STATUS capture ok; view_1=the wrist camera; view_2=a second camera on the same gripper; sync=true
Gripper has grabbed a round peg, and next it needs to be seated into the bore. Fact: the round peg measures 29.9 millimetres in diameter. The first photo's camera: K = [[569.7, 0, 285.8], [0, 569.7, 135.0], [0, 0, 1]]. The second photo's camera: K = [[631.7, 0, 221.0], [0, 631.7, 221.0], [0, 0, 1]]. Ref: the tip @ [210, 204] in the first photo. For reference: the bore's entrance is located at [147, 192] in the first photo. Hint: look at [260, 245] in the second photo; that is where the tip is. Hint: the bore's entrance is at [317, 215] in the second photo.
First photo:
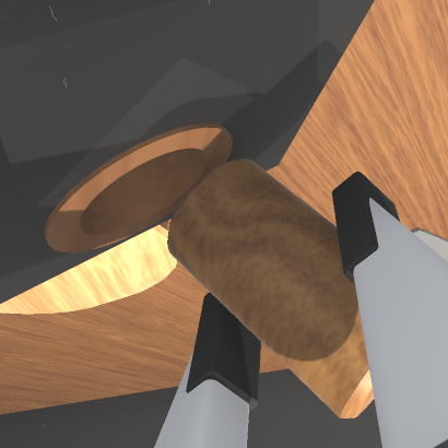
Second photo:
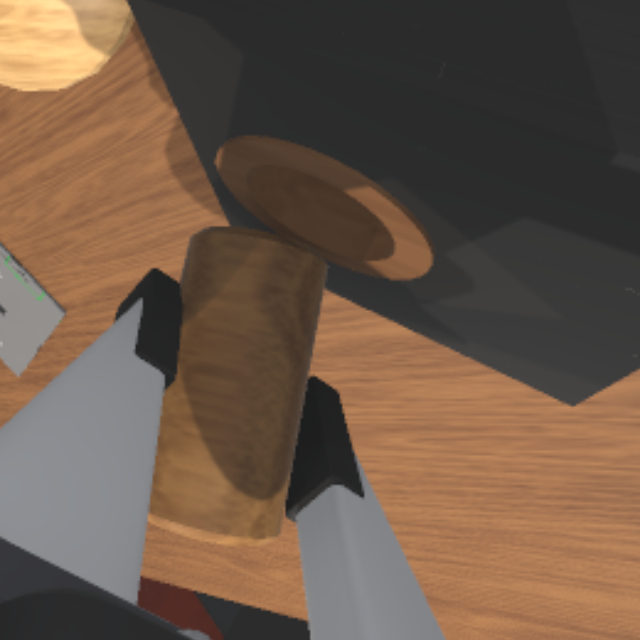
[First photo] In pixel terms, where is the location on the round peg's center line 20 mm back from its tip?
[268, 255]

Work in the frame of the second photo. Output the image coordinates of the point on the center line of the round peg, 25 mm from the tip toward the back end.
[235, 362]

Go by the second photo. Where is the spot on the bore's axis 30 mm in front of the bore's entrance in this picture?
[237, 356]

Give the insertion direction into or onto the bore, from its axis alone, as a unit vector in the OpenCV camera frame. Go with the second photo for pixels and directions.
[0.50, -0.82, 0.28]

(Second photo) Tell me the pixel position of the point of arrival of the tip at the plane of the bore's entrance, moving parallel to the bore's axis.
[271, 225]

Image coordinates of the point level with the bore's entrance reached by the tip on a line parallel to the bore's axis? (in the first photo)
[199, 188]

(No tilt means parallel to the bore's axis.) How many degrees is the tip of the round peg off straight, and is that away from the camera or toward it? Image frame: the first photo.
12.5°, away from the camera

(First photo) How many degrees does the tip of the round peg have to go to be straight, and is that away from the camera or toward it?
12.5°, toward the camera

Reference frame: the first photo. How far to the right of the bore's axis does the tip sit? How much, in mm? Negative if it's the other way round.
10.6

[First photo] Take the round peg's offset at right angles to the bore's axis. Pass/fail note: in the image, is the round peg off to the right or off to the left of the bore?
Off to the right

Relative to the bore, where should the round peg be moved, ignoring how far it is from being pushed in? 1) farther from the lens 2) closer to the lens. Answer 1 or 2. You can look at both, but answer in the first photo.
2

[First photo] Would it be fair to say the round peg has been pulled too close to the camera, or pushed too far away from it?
pushed

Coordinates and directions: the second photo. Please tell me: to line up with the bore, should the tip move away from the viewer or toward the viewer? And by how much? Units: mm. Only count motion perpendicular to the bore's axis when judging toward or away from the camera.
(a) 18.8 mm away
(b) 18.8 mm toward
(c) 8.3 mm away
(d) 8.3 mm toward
b

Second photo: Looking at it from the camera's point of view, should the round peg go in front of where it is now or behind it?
front

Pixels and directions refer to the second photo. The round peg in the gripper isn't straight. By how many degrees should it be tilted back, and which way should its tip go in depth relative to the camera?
3.2°, tip away from the camera

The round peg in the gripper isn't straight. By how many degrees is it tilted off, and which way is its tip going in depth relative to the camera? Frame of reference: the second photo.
3.2°, tip toward the camera
